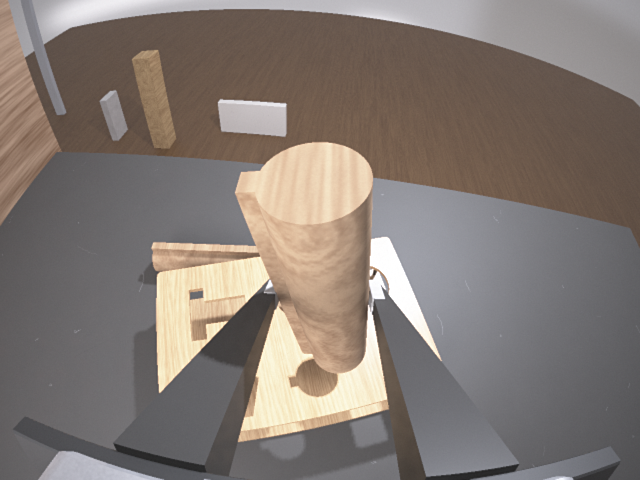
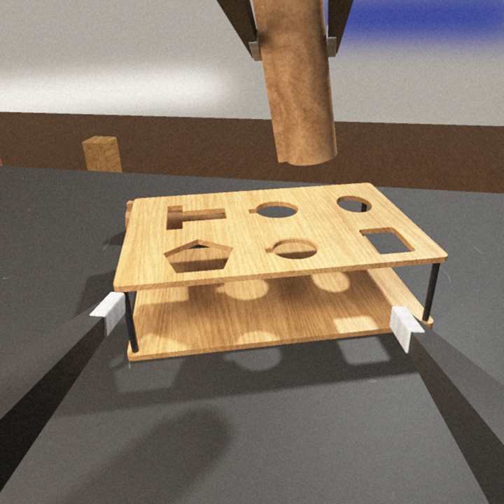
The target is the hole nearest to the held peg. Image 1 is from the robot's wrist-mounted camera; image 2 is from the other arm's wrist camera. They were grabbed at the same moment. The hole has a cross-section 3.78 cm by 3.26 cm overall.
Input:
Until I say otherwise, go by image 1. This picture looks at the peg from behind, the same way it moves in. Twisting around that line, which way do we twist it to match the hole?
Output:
Counterclockwise.
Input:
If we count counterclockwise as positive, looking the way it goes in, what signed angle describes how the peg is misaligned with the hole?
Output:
-17°
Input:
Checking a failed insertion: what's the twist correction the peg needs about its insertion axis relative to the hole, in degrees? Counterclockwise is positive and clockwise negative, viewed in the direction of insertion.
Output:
17°
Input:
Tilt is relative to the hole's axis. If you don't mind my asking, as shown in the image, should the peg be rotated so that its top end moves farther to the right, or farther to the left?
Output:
Its top end should move 8° farther to the right.
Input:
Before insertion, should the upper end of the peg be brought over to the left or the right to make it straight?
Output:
right
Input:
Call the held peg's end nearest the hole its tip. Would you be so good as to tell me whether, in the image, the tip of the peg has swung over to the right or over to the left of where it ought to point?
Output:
It has swung 8° over to the right.
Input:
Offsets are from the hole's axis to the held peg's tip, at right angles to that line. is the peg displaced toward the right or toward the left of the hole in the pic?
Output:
toward the right
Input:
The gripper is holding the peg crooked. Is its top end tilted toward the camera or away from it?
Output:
toward
